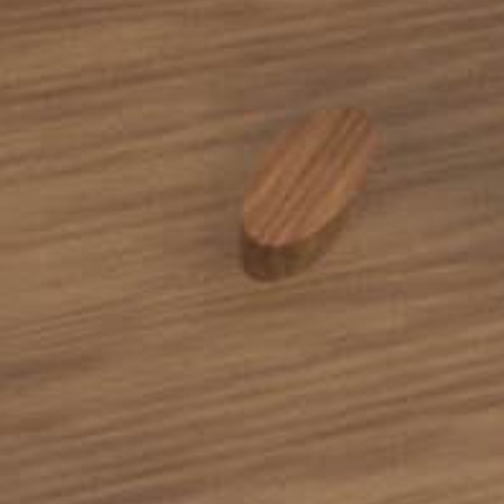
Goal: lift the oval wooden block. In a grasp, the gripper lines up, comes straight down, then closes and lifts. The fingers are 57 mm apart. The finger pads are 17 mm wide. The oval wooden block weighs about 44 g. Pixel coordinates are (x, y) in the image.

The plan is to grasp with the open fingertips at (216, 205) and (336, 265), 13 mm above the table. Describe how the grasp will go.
It's held firmly, and lifts cleanly.
